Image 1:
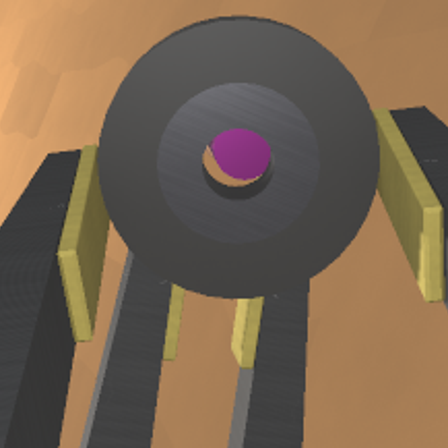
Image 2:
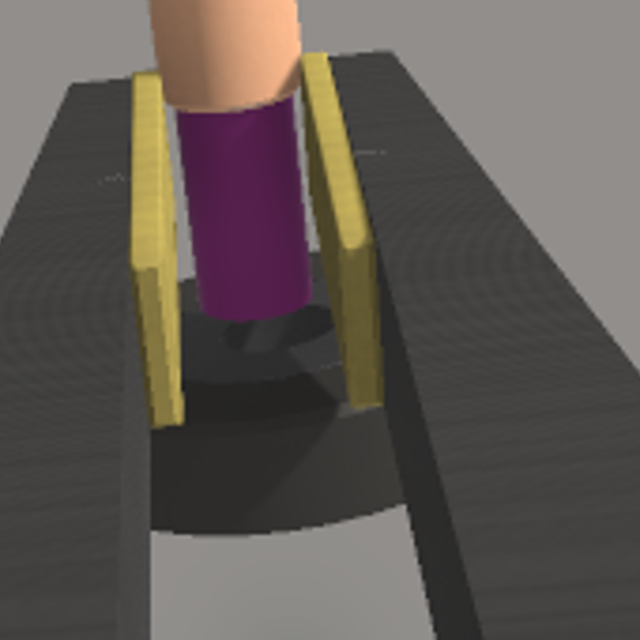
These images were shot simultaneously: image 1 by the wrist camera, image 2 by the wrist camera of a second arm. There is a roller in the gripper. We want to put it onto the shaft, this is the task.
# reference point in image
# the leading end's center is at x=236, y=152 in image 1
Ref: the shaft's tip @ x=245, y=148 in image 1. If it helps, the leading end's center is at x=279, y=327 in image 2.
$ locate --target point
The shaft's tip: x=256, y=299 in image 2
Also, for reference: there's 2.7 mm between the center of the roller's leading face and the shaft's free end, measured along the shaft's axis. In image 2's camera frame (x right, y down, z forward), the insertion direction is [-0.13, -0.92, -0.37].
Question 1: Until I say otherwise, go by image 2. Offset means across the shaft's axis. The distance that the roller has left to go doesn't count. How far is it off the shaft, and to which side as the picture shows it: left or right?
2 mm to the right

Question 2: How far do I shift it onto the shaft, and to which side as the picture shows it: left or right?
2 mm to the left

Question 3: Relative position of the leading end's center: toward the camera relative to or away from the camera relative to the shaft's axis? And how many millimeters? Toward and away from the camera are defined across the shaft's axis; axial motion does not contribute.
0 mm

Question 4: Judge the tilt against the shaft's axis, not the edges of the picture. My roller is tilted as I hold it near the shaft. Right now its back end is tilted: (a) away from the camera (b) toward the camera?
b

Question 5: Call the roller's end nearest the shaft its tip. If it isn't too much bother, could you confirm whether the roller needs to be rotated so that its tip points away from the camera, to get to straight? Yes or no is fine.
No

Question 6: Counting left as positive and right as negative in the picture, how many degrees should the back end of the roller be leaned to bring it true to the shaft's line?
4°

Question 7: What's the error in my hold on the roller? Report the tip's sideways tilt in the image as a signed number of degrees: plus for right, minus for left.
-4°
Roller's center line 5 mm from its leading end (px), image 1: x=237, y=158
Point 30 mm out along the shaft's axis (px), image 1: x=272, y=187
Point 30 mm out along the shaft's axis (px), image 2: x=290, y=601
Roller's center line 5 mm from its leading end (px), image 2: x=289, y=380
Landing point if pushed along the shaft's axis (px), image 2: x=275, y=298
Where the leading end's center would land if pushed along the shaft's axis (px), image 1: x=234, y=149

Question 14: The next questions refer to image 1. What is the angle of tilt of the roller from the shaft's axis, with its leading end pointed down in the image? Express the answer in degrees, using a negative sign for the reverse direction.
-1
